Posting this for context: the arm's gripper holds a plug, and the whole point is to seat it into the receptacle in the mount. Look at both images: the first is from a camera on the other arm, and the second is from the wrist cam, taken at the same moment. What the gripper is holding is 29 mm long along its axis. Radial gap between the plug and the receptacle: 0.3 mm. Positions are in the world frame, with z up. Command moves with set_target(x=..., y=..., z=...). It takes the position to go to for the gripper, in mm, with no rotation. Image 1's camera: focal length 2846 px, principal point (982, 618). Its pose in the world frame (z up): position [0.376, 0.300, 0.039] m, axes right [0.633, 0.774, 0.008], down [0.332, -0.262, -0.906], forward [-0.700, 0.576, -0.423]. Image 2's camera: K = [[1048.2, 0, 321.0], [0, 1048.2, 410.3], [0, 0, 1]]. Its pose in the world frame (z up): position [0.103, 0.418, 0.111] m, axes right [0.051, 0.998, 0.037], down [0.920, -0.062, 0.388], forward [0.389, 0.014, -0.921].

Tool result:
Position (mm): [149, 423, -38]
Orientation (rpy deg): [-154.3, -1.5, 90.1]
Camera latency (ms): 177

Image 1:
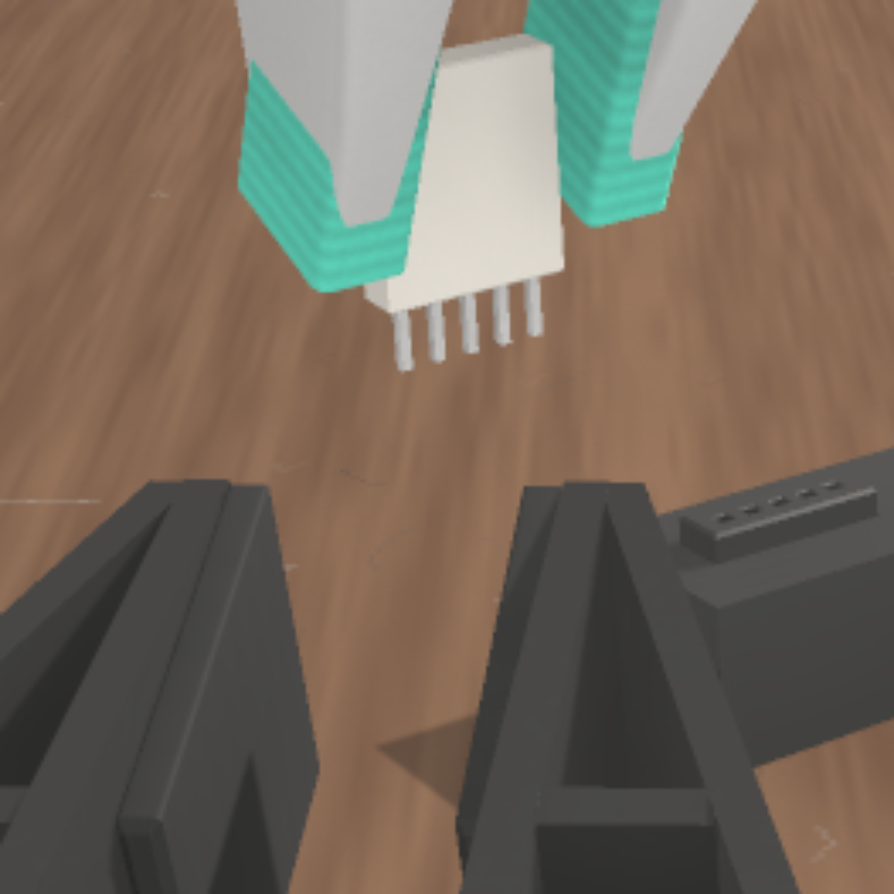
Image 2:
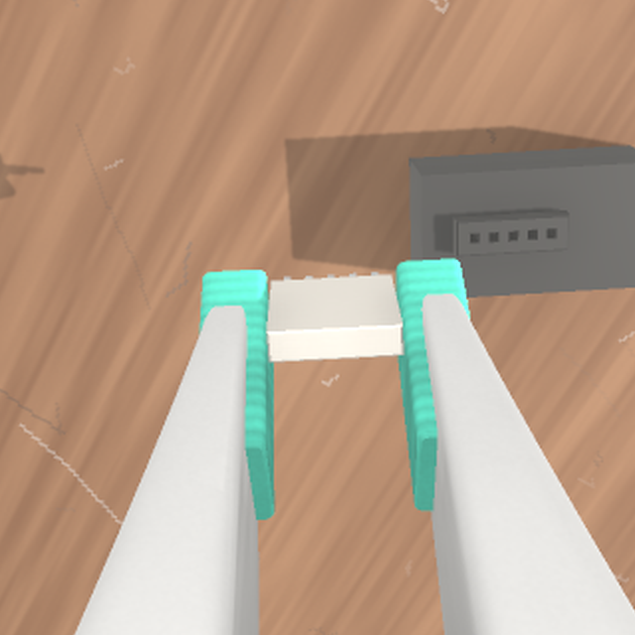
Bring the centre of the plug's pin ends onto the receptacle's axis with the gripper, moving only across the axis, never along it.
set_target(x=150, y=457, z=-38)

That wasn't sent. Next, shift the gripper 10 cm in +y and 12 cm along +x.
set_target(x=269, y=523, z=-38)
